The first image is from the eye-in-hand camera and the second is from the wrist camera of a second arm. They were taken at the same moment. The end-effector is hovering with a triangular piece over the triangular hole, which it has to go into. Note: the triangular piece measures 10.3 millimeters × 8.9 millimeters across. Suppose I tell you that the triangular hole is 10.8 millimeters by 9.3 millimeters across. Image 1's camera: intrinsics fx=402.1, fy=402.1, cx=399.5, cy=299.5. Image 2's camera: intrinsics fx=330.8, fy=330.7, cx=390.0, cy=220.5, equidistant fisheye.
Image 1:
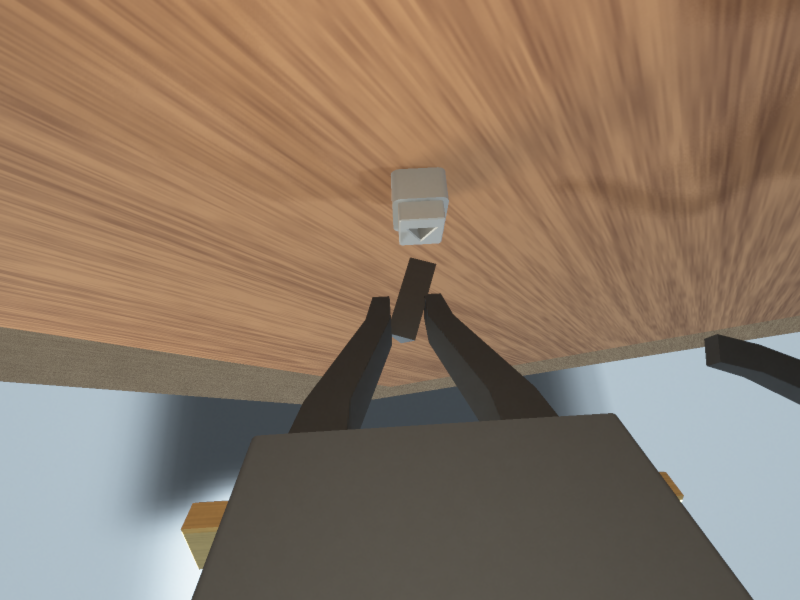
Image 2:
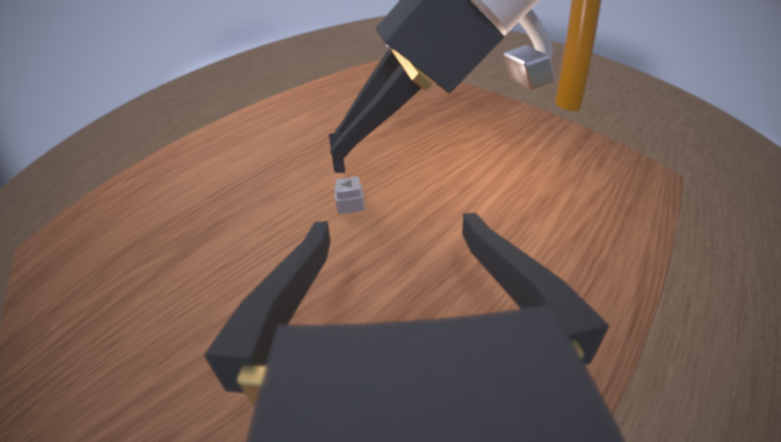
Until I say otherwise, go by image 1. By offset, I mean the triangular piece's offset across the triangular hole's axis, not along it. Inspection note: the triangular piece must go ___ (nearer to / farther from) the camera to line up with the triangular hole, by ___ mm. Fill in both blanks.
Nearer to, 3 mm
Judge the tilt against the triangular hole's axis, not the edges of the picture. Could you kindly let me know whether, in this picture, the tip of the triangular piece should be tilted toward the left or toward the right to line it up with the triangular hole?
The tip should be tilted toward the left.
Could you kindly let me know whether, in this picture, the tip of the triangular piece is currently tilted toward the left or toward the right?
The tip is tilted toward the right.
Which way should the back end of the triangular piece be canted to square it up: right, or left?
It should be canted right.
